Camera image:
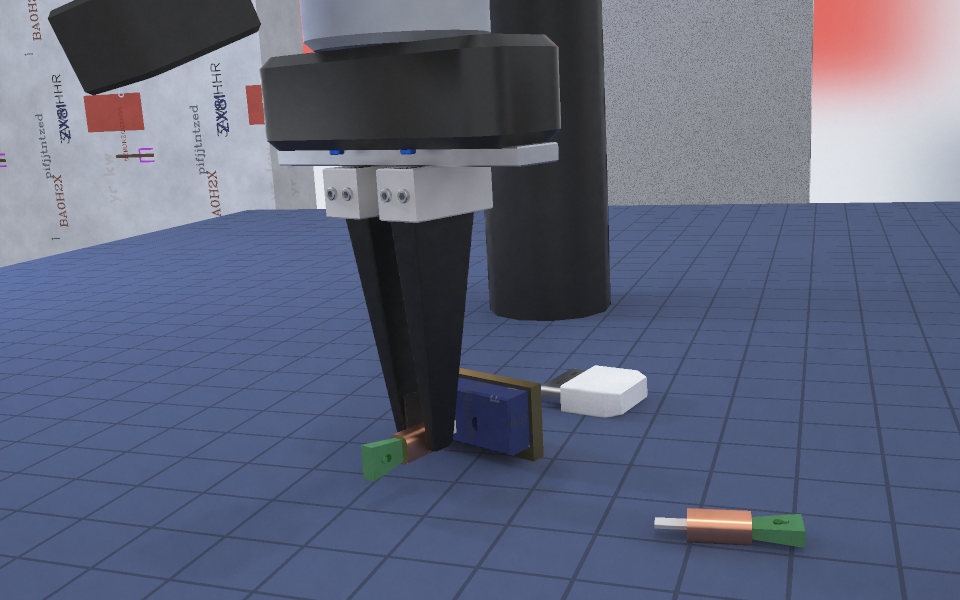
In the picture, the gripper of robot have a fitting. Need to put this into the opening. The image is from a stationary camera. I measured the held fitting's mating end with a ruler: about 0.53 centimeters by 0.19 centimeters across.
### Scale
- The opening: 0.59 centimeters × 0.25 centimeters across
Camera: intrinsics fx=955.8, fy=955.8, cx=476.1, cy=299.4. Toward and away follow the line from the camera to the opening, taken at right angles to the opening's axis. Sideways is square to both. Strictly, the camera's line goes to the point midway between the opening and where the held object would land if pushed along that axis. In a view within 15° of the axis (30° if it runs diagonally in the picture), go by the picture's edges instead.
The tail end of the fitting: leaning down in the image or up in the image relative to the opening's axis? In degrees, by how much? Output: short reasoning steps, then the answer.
Tip at [454, 425]
30 mm back along its center line: [397, 450]
If it were straight, that would be at [397, 450]
The difference has a component of 0.0 px up in the image
At about 2.85 px/mm, that's 0.0 / 2.85 = 0.0 mm
Its tail end leans asin(0.0 / 30) = 0° that way
=> 0°
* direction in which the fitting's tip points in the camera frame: [0.65, -0.19, 0.73]
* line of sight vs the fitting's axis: 47°
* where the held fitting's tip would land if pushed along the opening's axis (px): [473, 417]
